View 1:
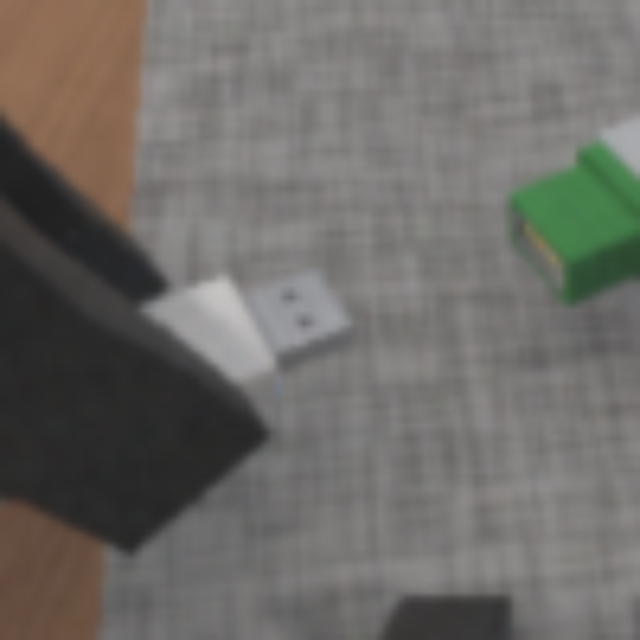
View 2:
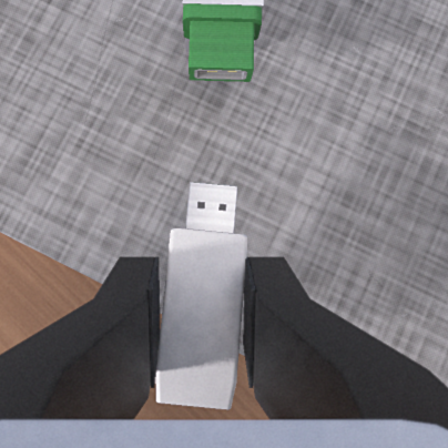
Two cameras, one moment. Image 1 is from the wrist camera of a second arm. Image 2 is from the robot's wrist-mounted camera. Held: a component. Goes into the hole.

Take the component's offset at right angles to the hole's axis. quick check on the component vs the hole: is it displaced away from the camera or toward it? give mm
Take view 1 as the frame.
toward the camera, 2.9 mm
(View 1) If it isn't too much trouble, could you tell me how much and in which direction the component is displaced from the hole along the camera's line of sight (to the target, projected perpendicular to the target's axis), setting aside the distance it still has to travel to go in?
2.9 mm toward the camera
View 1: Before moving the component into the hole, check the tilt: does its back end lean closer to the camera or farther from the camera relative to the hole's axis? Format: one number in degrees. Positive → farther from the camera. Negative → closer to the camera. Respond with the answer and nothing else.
2
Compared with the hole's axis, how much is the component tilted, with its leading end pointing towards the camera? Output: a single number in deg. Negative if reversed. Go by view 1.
2
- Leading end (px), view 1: (338, 305)
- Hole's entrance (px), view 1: (538, 250)
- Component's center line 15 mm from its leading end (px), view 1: (234, 344)
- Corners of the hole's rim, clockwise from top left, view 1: (515, 212), (561, 264), (561, 289), (516, 237)
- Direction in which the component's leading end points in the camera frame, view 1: [0.88, -0.36, 0.31]
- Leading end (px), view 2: (213, 185)
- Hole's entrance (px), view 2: (220, 74)
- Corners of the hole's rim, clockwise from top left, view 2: (197, 70), (244, 71), (243, 78), (197, 77)
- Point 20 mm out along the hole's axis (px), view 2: (218, 146)
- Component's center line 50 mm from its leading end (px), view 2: (194, 392)
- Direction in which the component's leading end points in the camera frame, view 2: [0.09, -0.98, 0.17]
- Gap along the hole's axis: 31.2 mm
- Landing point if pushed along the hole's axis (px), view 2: (216, 67)
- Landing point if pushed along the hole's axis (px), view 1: (533, 221)
